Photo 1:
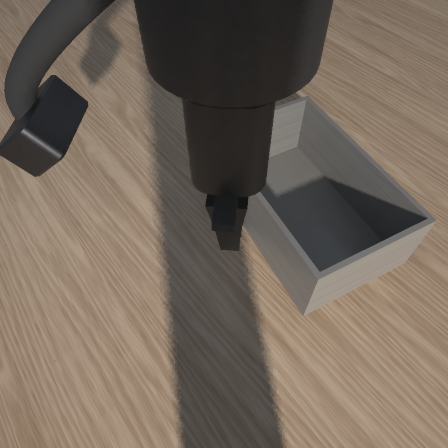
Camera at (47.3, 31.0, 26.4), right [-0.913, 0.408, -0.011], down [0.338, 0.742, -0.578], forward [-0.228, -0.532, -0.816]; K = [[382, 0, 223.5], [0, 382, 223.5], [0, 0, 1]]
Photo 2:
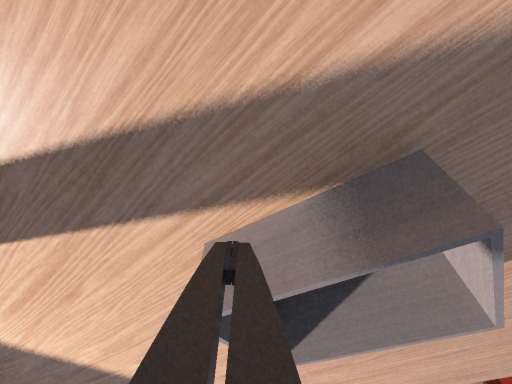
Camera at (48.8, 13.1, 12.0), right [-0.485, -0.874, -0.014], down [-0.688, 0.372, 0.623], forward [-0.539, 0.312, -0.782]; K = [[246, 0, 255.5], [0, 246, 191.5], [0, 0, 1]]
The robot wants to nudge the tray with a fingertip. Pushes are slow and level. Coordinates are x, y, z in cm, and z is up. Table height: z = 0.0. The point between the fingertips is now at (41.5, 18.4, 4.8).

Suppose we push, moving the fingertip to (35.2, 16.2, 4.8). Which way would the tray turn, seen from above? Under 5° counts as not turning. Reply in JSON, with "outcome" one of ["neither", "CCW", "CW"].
{"outcome": "neither"}

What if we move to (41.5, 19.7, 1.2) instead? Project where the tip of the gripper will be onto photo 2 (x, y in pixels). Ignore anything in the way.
(220, 206)

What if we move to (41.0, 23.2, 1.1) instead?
(180, 228)

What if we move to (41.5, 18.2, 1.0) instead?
(242, 194)

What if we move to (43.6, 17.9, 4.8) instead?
(215, 215)

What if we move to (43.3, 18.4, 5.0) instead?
(209, 227)

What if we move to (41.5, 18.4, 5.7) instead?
(231, 266)

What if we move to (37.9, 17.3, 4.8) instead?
(288, 281)

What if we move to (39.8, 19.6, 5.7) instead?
(229, 290)
